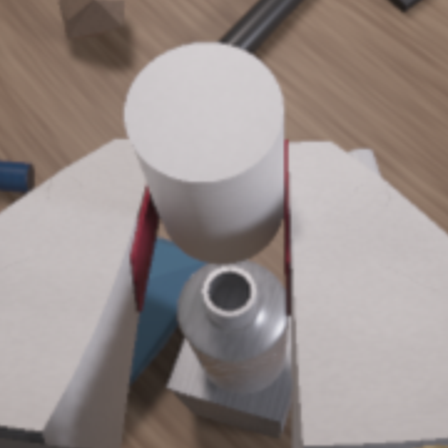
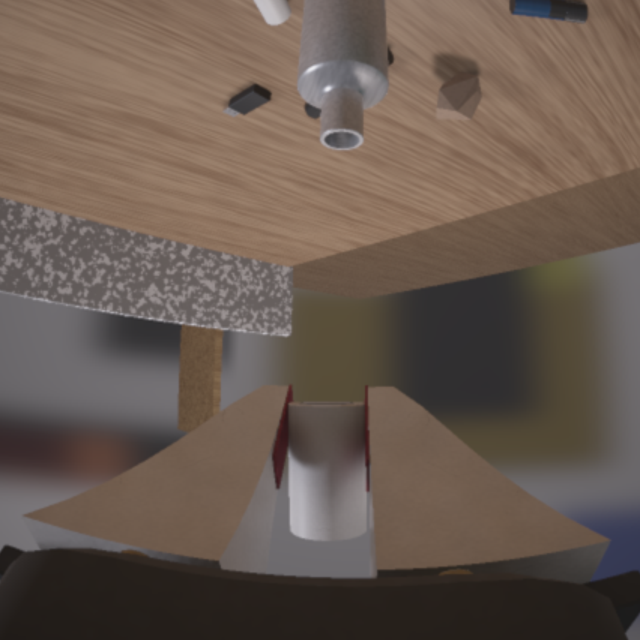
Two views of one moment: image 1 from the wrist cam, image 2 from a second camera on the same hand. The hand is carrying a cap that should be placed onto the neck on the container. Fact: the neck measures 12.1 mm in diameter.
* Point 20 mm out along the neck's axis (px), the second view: [340, 207]
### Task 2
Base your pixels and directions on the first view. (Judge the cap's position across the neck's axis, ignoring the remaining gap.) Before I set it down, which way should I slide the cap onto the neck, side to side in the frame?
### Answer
Left
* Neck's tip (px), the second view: [341, 140]
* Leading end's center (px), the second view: [326, 403]
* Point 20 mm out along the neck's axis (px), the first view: [224, 266]
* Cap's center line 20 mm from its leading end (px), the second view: [327, 488]
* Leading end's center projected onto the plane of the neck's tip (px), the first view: [240, 317]
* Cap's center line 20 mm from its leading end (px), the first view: [211, 149]
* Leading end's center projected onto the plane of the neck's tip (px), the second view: [331, 129]
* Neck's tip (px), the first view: [229, 291]
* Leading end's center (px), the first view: [222, 208]
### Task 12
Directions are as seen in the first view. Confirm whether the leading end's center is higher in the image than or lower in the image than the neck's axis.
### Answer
Lower
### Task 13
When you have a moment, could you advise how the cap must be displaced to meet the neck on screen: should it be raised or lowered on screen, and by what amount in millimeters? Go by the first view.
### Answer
Raised, 6 mm
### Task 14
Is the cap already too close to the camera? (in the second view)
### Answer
Yes
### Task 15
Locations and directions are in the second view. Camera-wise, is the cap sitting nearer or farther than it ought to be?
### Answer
nearer
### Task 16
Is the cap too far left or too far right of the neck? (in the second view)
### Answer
left
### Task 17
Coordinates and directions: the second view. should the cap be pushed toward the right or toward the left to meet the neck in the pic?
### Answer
toward the right
